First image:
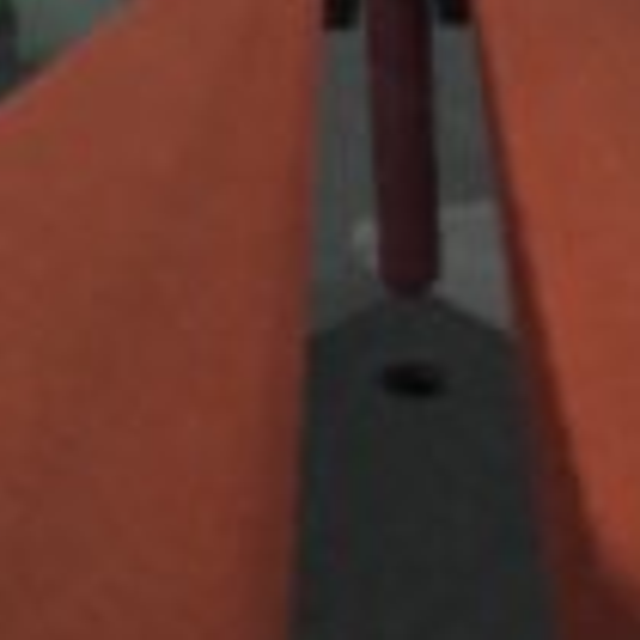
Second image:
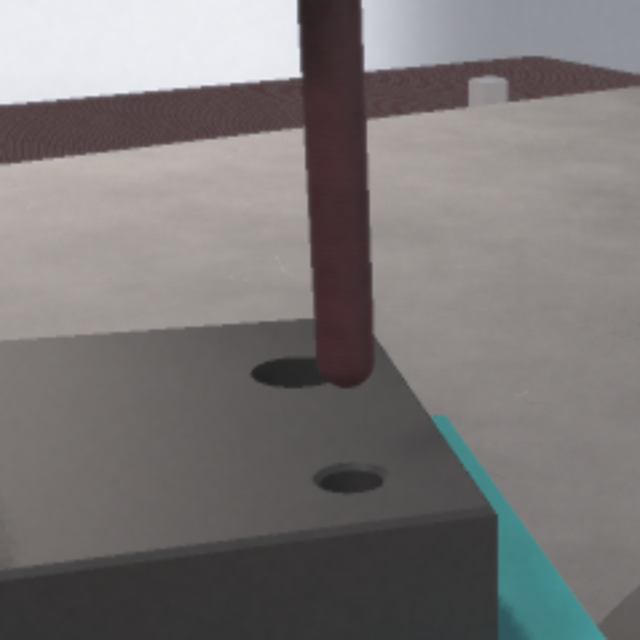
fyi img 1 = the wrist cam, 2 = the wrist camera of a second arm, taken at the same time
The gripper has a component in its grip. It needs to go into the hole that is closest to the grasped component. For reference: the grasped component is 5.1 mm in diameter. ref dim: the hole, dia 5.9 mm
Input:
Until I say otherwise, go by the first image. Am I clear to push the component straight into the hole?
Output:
Yes. It's lined up and straight, so push it straight in.
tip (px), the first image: [411, 292]
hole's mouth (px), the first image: [414, 374]
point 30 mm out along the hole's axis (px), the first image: [403, 85]
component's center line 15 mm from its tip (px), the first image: [404, 146]
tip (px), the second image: [347, 385]
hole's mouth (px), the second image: [351, 477]
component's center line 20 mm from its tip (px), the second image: [336, 165]
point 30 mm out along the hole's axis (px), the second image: [335, 155]
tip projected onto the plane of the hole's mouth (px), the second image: [351, 477]
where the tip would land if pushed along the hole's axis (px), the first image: [414, 373]
